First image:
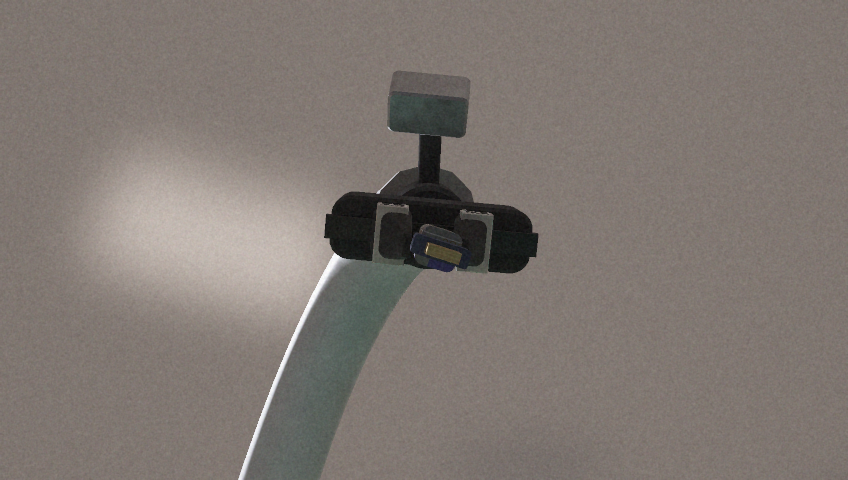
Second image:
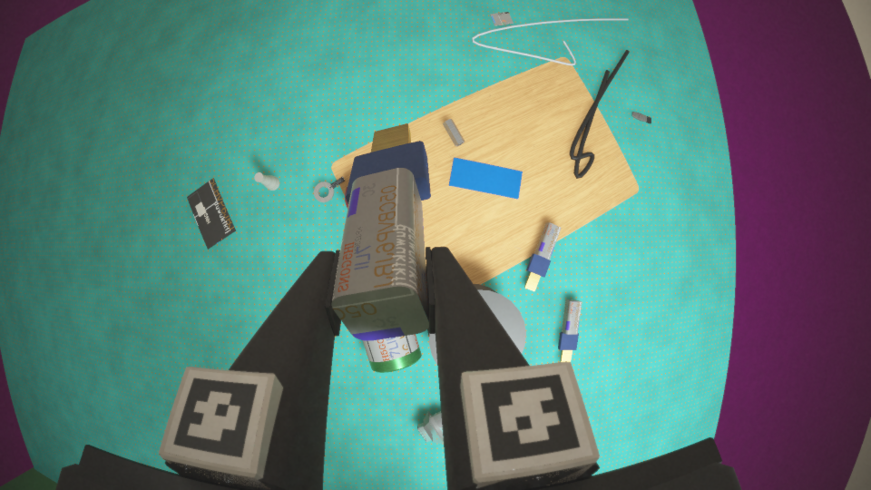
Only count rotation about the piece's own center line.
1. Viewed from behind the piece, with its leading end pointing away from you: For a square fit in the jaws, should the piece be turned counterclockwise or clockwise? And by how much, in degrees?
13° clockwise
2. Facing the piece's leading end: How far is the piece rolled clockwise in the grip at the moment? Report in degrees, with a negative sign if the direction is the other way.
13
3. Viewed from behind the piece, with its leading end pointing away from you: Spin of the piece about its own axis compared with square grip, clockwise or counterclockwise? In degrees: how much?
13° counterclockwise
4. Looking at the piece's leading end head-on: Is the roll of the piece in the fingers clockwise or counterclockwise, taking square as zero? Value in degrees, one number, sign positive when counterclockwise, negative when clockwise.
-13
